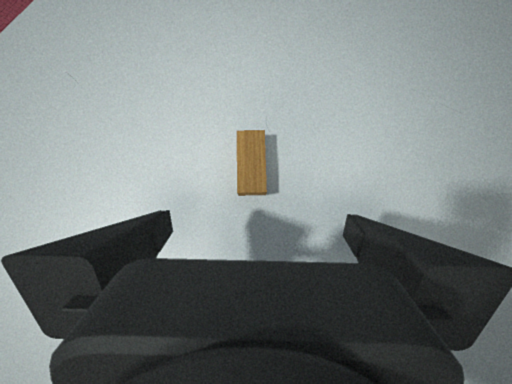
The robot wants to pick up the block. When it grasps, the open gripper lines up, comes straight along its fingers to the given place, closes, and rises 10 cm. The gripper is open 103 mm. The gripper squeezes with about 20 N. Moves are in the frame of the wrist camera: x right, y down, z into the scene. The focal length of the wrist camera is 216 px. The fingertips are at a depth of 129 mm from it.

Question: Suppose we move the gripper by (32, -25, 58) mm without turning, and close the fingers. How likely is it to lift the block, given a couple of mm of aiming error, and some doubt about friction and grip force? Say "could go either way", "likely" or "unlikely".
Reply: unlikely

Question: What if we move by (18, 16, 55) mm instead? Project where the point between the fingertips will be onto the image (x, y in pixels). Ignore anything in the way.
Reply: (278, 232)

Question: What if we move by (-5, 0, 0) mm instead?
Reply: (249, 222)
